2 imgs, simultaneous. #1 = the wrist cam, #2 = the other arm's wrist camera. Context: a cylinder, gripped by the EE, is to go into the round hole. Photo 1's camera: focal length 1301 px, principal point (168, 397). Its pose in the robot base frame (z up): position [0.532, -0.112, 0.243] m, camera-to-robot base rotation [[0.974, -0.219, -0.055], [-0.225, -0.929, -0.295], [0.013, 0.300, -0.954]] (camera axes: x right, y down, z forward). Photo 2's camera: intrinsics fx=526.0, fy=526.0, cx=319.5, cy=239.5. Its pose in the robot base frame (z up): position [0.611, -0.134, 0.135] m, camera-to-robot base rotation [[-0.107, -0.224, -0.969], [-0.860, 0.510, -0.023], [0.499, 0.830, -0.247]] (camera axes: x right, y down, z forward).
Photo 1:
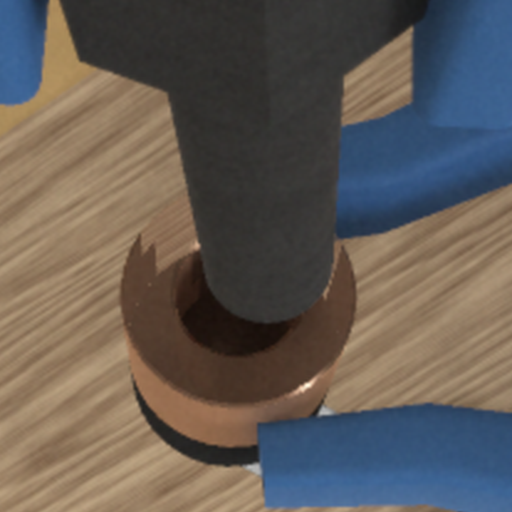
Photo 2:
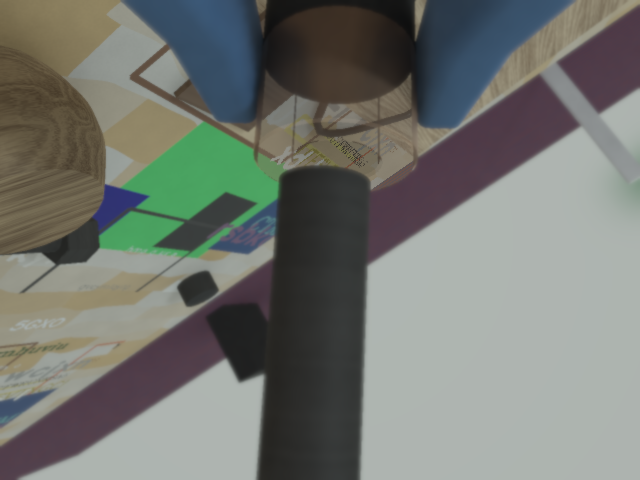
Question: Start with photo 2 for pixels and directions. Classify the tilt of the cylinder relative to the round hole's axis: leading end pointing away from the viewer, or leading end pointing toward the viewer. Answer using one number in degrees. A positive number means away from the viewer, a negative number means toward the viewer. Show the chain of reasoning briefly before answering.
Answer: If it were straight, the cylinder would be seen about 66° from end-on
It's seen about 70° from end-on
Its rear end leans 70 - 66 = 4° away from the viewer, so its leading end points toward the viewer
=> -4

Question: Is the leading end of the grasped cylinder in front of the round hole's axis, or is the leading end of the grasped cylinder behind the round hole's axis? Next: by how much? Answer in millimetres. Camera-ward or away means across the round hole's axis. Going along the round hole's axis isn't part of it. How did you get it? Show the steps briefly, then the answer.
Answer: Photo 2: leading end at (324, 182), round hole at (335, 163)
Photo 1: leading end at (268, 260), round hole at (238, 292)
Let g be the gap along the axis, d the offset away from photo 2's camera, and s the offset to the right in photo 2
s ≈ -1.5 mm
In photo 2 it looks 2.8 mm out along the axis: 0.89 g + 0.45 d = 2.8
In photo 1 it looks 2.7 mm across the axis (right is positive): -0.98 d + 0.21 s = 2.7
Solving: g = 4.7 mm, d = -3.1 mm
=> In front, 3.1 mm

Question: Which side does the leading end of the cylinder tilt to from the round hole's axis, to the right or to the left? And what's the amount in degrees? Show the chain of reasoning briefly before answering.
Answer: Leading end at (324, 182)
30 mm back along its center line: (313, 393)
If it were straight, that would be at (316, 393)
The difference has a component of 3.9 px to the left
At about 7.55 px/mm, that's 3.9 / 7.55 = 0.5 mm
Its rear end leans asin(0.5 / 30) = 1° that way, so its leading end points to the right
=> Right, 1 degree
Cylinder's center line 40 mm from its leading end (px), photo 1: (253, 66)
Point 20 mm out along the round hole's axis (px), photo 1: (246, 220)
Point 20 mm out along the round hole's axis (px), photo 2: (331, 288)
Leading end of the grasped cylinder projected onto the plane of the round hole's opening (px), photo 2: (325, 153)
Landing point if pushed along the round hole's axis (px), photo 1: (265, 276)
